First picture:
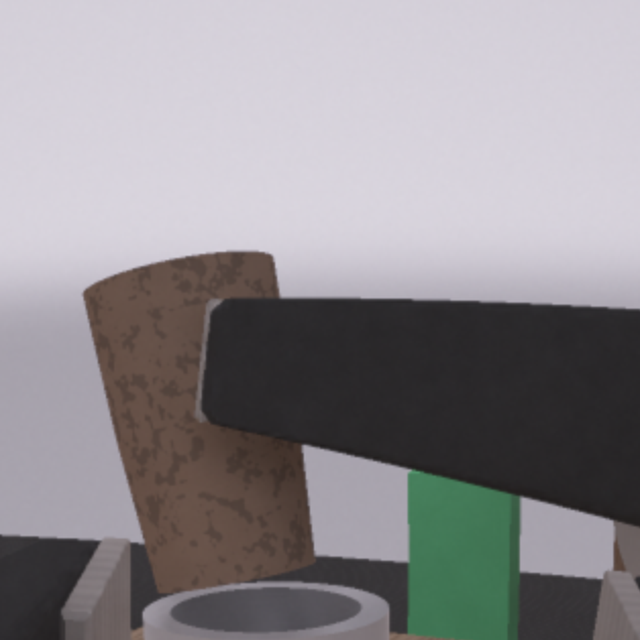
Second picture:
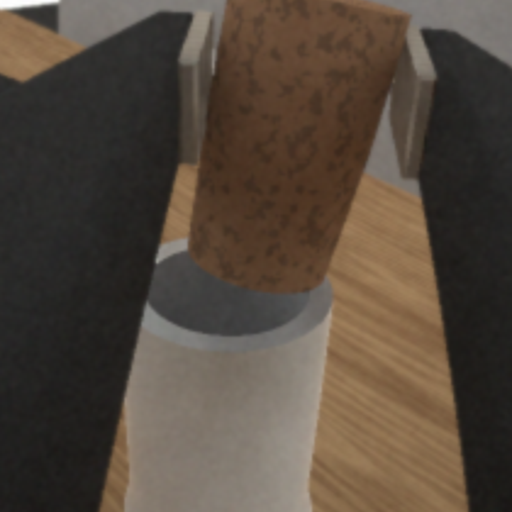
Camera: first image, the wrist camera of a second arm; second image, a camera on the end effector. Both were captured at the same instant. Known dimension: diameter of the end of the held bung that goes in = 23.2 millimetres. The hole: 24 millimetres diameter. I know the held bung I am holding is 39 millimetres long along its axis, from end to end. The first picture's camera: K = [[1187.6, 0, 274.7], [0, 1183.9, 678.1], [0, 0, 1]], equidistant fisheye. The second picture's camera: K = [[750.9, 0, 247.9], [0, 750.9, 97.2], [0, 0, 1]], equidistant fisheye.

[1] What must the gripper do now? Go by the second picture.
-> Tilt the held bung's rear end 9.8 deg to the left and 6.4 deg nearer to the camera, pivoting on its tip. Shift the held bung 4.1 mm to the left and 2.3 mm nearer to the camera. Then guide it straight in.

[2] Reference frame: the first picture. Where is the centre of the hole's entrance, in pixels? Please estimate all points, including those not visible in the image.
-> [265, 608]

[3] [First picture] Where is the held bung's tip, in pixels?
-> [236, 576]

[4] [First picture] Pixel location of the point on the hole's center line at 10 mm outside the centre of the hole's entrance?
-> [263, 529]

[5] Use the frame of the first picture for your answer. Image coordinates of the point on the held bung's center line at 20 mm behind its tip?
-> [206, 422]

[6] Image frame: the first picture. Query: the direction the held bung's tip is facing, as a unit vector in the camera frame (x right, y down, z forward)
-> [0.19, 0.97, 0.17]

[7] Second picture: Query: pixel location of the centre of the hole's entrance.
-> [226, 286]

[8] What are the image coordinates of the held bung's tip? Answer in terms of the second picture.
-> [256, 259]

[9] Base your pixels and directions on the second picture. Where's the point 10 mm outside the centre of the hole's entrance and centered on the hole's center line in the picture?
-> [229, 226]

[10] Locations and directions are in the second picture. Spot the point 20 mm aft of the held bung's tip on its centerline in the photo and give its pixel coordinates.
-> [289, 129]

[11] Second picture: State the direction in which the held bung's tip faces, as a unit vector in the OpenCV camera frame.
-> [-0.22, 0.95, 0.21]

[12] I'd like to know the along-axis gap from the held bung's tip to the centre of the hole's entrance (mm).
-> 3.5

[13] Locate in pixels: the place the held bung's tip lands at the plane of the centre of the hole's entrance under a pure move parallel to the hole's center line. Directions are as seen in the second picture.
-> [255, 279]

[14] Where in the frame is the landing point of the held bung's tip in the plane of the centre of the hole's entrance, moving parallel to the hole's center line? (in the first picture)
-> [237, 603]

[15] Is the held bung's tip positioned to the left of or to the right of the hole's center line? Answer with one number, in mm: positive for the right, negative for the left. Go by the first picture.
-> -3.5
